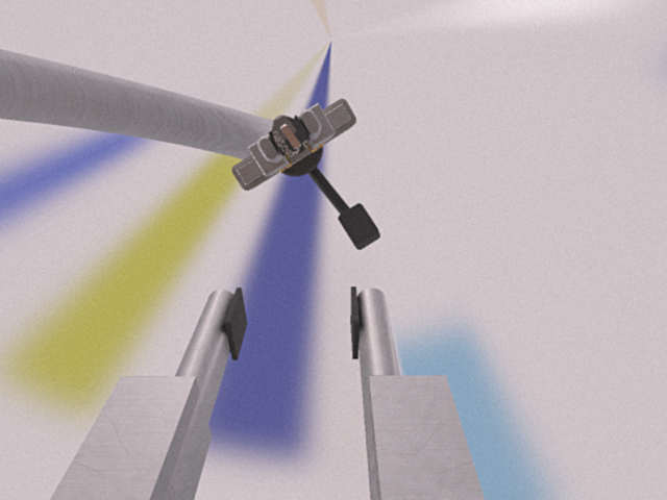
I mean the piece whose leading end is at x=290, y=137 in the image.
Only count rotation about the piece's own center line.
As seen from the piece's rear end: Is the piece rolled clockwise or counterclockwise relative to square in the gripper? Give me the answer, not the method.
Clockwise
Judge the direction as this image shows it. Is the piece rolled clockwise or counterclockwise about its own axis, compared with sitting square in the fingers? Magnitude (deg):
Counterclockwise, 4 degrees
